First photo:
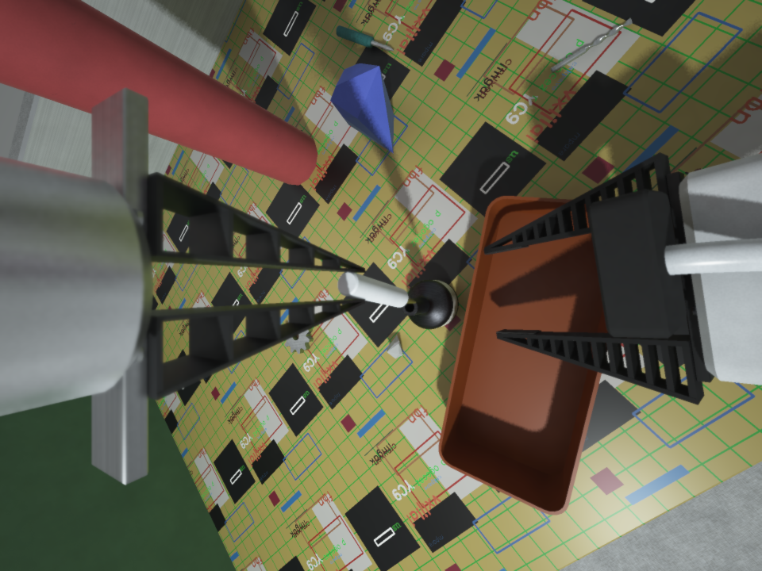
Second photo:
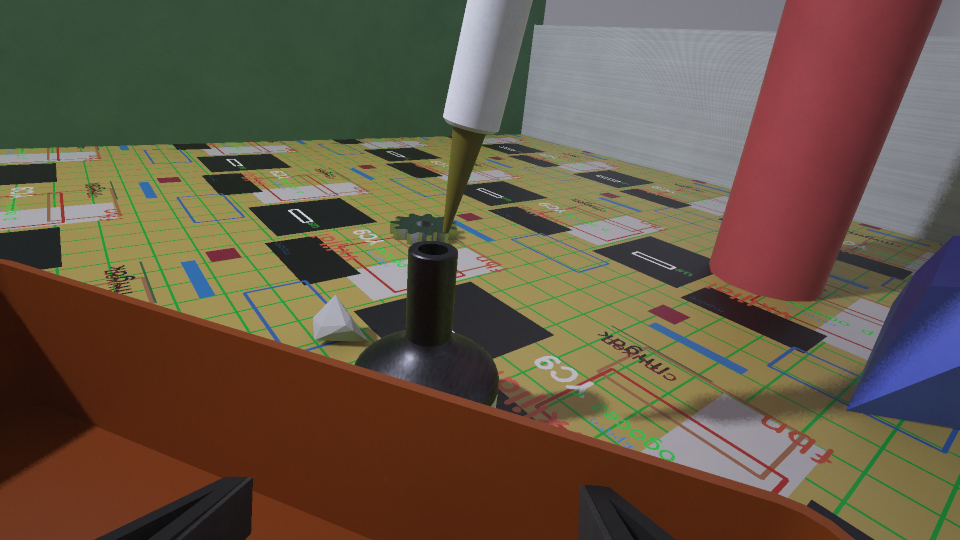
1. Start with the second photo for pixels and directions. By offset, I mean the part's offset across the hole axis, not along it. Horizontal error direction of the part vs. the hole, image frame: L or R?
R
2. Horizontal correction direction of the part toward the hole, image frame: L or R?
L
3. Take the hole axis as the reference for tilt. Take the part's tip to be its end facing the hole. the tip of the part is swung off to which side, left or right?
left
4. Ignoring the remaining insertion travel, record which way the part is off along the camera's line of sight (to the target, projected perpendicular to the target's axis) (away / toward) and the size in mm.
Toward, 10.3 mm
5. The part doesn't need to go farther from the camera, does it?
Yes, it does.
